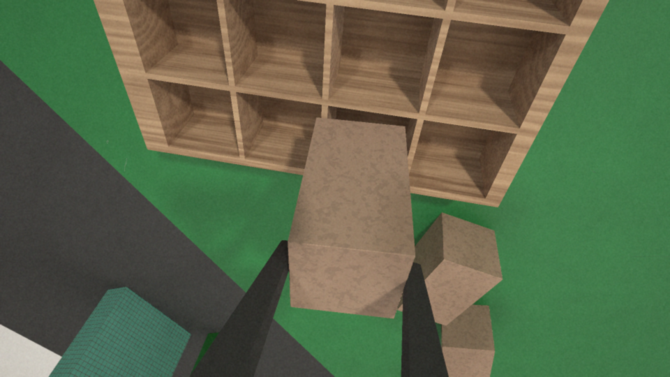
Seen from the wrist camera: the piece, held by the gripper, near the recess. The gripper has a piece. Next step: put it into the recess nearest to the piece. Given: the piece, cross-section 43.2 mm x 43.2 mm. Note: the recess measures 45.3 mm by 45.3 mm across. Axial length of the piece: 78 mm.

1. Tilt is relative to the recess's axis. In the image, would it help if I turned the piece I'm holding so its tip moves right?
Yes
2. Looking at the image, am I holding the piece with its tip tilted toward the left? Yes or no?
Yes
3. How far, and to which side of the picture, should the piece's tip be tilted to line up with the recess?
5° to the right
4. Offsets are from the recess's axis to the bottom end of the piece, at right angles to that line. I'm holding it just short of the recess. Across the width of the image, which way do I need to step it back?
To the right.
